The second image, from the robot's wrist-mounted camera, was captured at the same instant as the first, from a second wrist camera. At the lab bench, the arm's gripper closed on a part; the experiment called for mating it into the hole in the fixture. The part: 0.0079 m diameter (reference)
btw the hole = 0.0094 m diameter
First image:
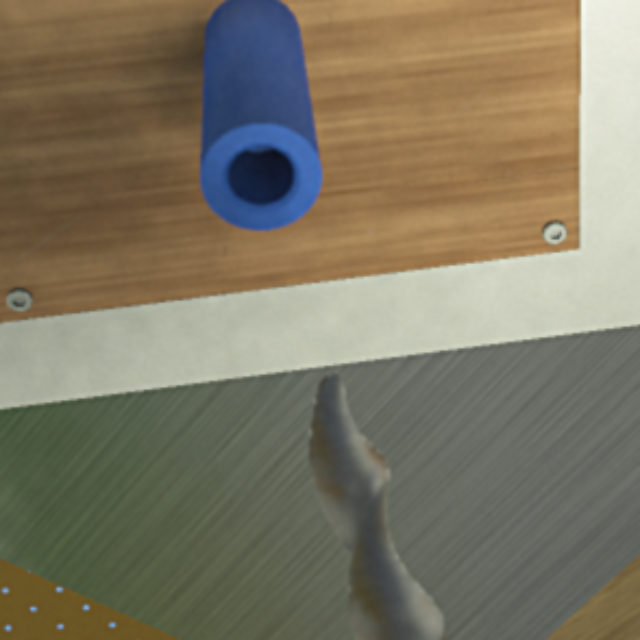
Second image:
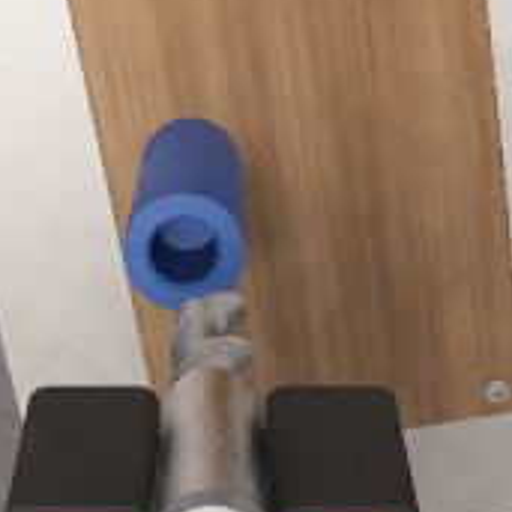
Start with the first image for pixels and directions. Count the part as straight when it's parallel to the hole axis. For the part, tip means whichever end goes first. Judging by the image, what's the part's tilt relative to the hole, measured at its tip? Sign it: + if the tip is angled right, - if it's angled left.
-7°
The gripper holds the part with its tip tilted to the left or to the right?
The tip is tilted to the left.
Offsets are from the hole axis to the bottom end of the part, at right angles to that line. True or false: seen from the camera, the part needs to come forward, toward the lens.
True
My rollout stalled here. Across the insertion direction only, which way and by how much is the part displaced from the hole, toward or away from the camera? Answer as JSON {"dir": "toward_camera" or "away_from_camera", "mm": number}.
{"dir": "away_from_camera", "mm": 5}
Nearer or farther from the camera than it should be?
farther
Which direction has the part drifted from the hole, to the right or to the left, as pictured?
It has drifted to the right.
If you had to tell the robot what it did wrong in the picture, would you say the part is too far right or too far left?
I'd say it's too far right.
